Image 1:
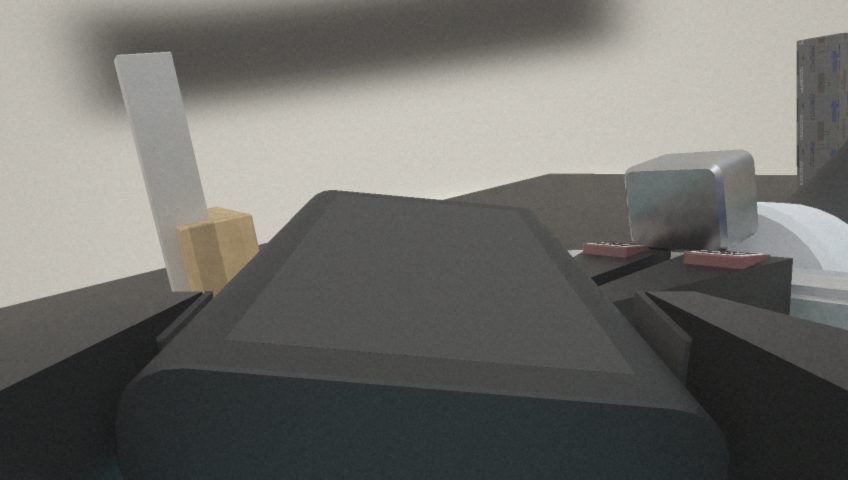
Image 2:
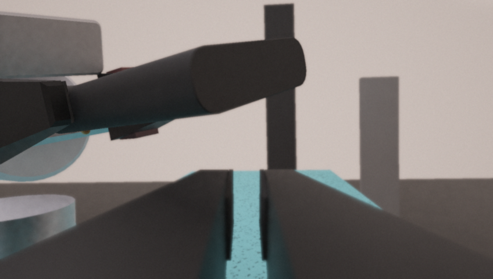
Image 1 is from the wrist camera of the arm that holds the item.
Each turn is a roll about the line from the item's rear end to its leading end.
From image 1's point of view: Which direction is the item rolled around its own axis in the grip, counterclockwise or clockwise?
Clockwise
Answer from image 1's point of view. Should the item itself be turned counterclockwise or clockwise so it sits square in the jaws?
Counterclockwise
